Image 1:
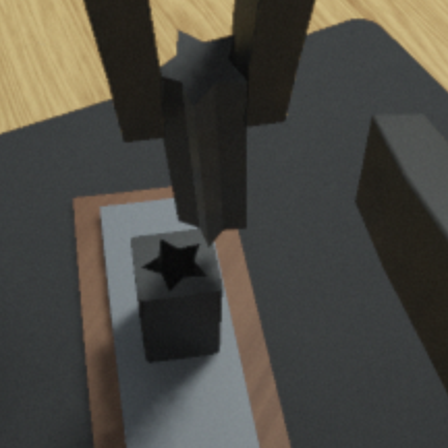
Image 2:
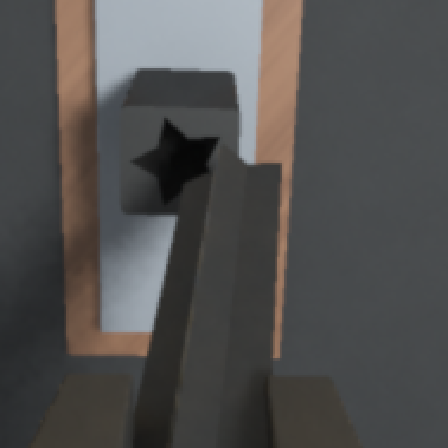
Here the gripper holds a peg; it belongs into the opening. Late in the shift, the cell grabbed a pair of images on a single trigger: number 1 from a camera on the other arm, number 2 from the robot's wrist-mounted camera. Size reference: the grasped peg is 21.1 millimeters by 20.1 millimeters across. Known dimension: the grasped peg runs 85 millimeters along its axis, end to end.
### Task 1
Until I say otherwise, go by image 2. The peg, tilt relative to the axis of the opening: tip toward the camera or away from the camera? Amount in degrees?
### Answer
Toward, 14 degrees
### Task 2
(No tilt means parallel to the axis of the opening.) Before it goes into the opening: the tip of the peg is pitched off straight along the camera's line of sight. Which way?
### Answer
Toward the lens
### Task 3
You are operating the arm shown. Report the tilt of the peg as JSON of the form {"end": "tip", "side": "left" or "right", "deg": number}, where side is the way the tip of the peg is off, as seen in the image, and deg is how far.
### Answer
{"end": "tip", "side": "right", "deg": 5}
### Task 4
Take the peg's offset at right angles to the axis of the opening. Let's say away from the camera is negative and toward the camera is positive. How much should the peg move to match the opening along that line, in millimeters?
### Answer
-1.5 mm
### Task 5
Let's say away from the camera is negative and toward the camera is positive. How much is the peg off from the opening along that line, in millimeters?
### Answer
+1.5 mm
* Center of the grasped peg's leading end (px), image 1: [213, 215]
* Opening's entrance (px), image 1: [175, 263]
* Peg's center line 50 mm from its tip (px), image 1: [207, 139]
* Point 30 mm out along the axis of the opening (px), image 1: [173, 207]
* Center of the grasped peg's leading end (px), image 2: [237, 187]
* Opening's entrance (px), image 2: [179, 163]
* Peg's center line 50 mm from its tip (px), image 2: [217, 350]
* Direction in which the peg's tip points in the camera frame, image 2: [0.04, -0.58, 0.82]
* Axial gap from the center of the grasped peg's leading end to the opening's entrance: 21.3 mm
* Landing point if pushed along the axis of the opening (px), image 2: [234, 157]
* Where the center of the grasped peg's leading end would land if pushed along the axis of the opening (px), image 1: [212, 253]
